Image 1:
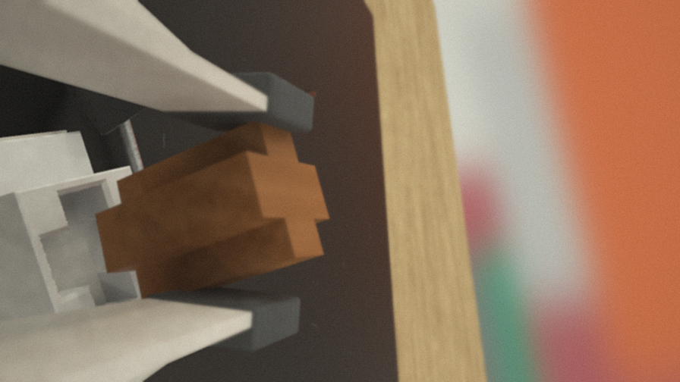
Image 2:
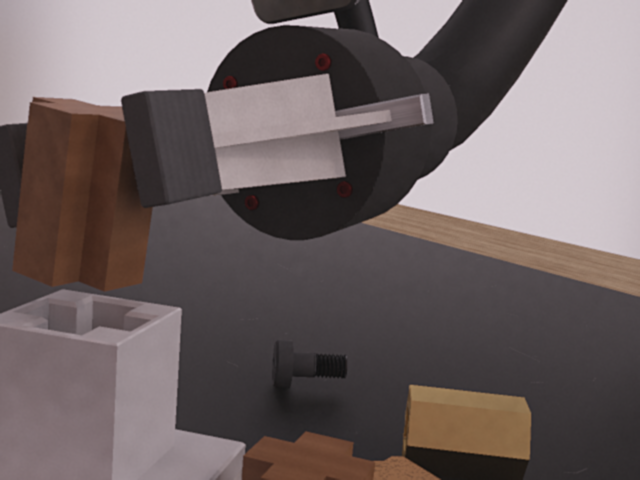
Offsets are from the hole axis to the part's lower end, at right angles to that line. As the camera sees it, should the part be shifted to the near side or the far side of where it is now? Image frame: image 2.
the far side

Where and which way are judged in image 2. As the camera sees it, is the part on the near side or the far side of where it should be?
the near side

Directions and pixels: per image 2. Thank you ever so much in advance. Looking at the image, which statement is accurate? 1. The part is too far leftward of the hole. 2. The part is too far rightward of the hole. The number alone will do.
1

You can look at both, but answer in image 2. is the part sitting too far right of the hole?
no

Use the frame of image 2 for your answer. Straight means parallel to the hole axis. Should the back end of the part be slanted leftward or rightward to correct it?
It should be slanted leftward.

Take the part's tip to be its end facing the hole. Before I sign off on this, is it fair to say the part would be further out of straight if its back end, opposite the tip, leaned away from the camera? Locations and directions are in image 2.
No

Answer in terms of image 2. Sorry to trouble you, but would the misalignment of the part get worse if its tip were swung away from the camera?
Yes
